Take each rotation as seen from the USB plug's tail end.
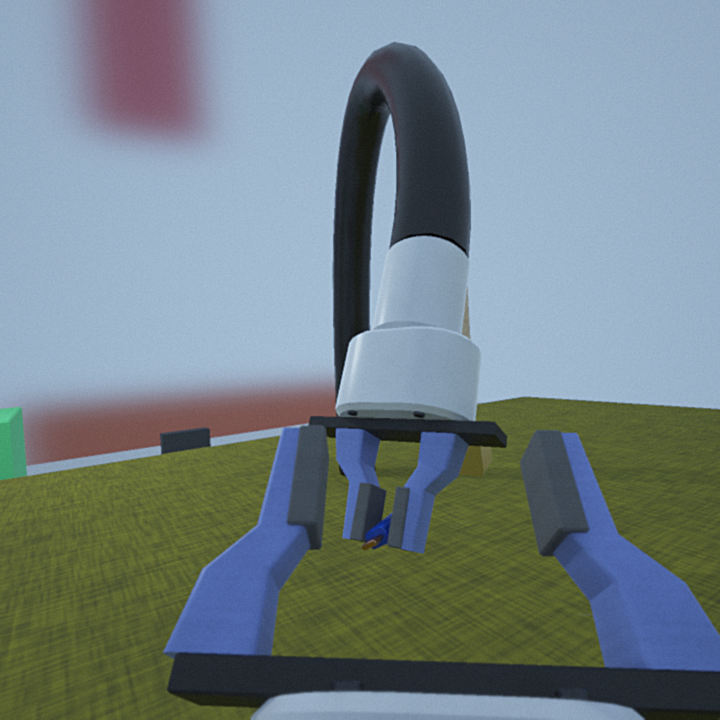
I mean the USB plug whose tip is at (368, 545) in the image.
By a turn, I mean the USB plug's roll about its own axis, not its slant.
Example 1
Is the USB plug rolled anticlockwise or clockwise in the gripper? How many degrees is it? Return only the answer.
29 degrees clockwise
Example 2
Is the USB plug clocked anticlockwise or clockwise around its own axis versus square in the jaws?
clockwise
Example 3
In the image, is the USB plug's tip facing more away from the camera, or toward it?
toward
